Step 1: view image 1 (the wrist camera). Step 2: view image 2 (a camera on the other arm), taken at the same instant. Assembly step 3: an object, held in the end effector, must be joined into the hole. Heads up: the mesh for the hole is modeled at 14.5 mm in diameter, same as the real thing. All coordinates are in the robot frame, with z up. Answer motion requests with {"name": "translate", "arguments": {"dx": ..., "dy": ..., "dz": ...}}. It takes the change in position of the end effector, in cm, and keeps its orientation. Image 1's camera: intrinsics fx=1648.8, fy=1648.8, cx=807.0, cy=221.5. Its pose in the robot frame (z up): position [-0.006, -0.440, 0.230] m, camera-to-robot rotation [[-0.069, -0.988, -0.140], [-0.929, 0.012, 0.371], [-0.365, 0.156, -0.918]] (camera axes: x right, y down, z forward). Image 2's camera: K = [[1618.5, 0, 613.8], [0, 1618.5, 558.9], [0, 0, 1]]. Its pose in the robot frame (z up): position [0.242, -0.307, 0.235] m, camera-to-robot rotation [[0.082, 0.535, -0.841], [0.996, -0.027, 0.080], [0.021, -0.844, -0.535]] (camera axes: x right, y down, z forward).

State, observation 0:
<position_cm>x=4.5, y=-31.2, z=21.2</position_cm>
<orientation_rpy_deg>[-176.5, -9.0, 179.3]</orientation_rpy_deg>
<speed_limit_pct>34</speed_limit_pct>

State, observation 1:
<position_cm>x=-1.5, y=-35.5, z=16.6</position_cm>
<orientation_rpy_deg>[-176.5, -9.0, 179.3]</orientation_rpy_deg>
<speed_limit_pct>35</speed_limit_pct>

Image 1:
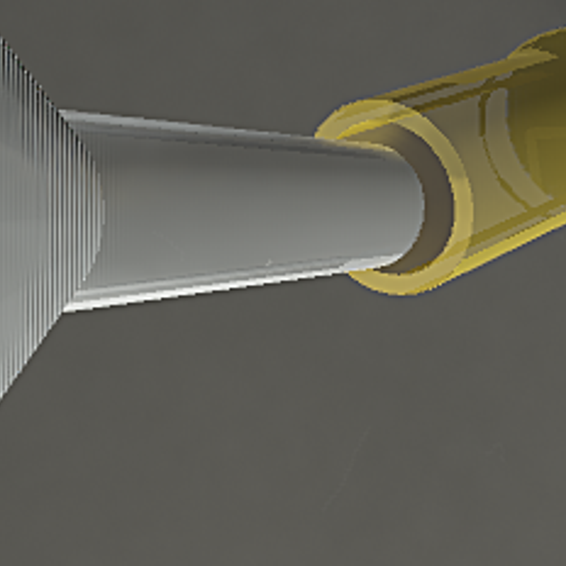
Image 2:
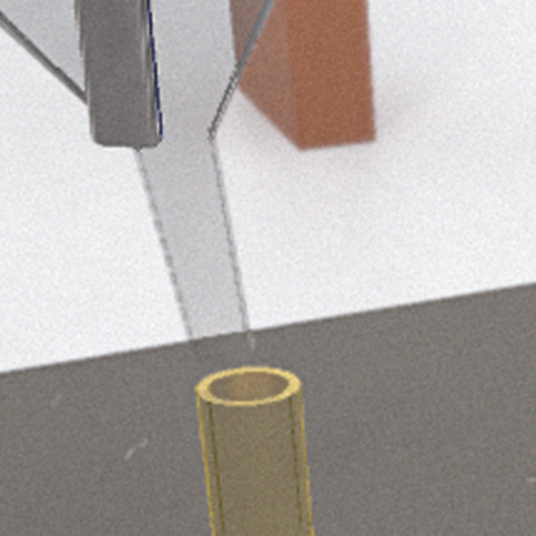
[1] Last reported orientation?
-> [-176.5, -9.0, 179.3]
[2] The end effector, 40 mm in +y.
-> {"name": "translate", "arguments": {"dx": 0.0, "dy": 4.0, "dz": 0.0}}
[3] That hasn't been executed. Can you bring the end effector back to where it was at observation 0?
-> {"name": "translate", "arguments": {"dx": 6.0, "dy": 4.3, "dz": 4.6}}
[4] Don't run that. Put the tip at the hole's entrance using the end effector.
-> {"name": "translate", "arguments": {"dx": 0.0, "dy": 0.4, "dz": -0.8}}
